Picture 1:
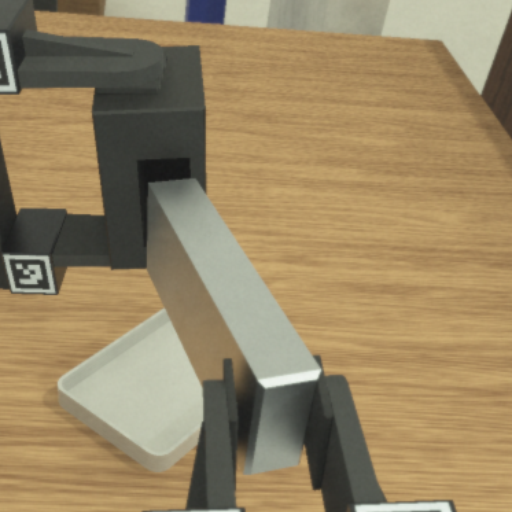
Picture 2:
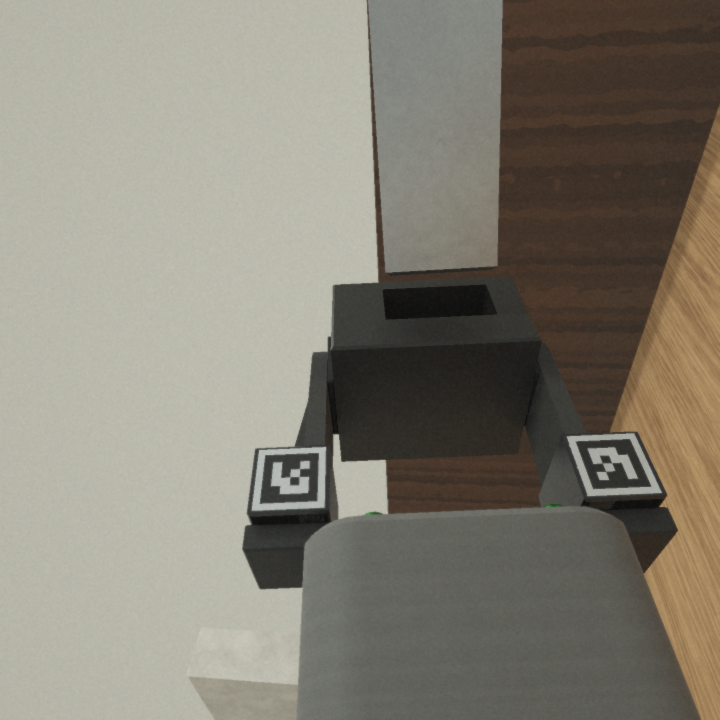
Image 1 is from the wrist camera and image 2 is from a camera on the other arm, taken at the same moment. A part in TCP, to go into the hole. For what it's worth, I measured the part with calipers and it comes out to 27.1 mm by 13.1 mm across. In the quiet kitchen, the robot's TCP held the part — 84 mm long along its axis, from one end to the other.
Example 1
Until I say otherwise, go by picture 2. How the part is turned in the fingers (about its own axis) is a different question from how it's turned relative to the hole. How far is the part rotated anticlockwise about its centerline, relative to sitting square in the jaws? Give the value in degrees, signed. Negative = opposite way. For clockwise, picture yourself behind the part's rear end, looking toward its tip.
-4.7
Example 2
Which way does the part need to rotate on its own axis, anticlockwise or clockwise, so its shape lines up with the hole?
anticlockwise
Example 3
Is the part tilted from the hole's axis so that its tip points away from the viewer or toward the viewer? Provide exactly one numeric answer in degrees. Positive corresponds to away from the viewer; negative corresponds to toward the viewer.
-14.9
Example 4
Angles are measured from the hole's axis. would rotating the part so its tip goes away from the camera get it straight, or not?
yes
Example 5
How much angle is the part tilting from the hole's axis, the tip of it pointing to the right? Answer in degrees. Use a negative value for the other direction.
+4.5
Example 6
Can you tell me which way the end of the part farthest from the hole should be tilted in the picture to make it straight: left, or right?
Right
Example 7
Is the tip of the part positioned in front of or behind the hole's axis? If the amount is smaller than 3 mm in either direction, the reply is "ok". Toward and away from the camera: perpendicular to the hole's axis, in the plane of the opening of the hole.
ok
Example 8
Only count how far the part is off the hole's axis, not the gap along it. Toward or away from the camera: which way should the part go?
Toward the camera
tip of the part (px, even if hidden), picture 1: (169, 223)
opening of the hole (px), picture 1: (165, 204)
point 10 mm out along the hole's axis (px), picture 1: (166, 223)
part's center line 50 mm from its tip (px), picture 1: (227, 329)
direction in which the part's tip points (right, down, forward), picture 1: [-0.28, -0.66, 0.69]
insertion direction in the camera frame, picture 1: [-0.02, -0.72, 0.69]
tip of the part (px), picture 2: (439, 267)
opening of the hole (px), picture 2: (437, 301)
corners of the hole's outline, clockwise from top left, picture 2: (382, 289), (486, 284), (497, 314), (385, 319)
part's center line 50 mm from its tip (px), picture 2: (434, 43)
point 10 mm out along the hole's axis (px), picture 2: (439, 268)
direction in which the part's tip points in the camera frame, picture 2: [0.08, 0.91, 0.40]
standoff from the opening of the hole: 10 mm
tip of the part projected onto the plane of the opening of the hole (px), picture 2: (437, 299)
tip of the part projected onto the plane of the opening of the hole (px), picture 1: (168, 204)
